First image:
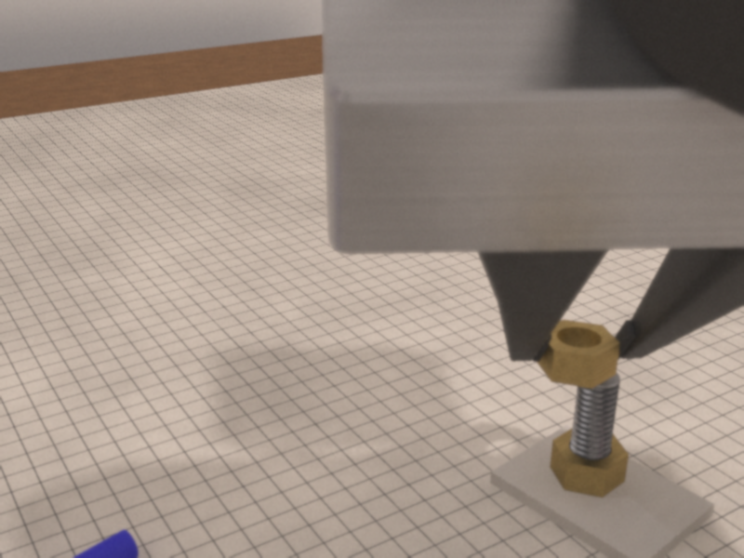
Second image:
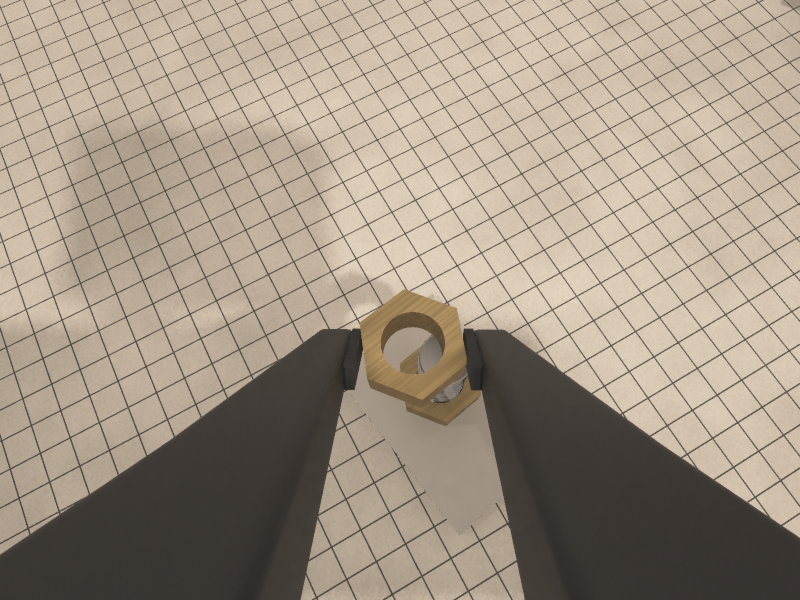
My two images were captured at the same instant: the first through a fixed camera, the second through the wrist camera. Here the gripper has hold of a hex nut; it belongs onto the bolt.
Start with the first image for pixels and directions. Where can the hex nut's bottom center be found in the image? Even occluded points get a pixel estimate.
[575, 369]

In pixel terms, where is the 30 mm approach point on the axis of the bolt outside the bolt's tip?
[611, 279]

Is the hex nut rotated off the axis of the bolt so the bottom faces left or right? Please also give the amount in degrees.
0°

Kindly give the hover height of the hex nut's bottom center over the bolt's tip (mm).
2 mm

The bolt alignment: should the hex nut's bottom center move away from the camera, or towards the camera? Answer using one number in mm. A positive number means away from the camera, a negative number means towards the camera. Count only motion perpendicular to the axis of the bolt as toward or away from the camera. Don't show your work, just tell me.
+2

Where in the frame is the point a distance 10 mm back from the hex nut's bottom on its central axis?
[579, 337]

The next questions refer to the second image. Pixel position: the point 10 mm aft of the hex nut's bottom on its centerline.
[412, 342]

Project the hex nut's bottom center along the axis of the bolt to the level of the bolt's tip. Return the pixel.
[412, 357]

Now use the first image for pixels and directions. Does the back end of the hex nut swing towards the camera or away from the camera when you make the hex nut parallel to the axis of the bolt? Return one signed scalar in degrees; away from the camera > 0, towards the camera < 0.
-1

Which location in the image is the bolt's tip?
[599, 375]

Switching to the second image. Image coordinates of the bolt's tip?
[445, 357]

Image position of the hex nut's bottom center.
[412, 355]

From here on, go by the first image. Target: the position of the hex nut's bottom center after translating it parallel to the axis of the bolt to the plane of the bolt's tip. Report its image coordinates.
[574, 375]

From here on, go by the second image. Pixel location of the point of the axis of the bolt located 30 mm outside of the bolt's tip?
[456, 317]
